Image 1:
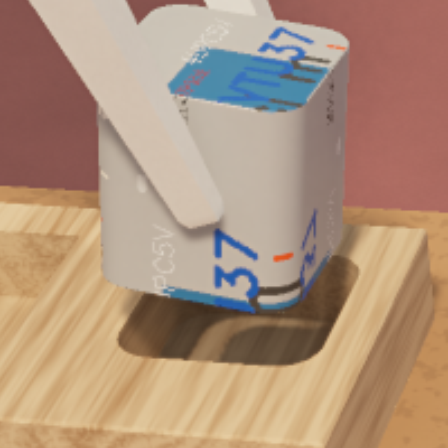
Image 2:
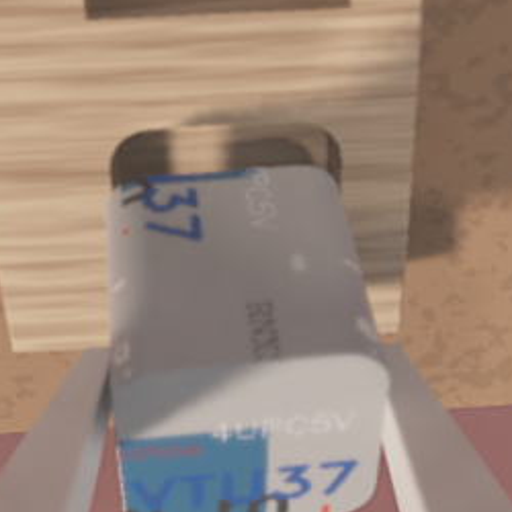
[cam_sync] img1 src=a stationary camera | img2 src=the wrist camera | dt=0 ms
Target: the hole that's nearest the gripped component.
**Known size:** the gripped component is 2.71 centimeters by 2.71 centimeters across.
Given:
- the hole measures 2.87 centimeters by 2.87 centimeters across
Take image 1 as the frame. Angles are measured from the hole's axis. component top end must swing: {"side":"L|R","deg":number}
{"side":"L","deg":8}

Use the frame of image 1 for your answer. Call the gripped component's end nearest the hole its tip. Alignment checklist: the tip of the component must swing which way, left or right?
right

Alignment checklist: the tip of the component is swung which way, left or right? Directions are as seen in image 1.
left

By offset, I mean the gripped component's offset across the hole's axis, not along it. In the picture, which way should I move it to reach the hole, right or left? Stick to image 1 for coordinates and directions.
right
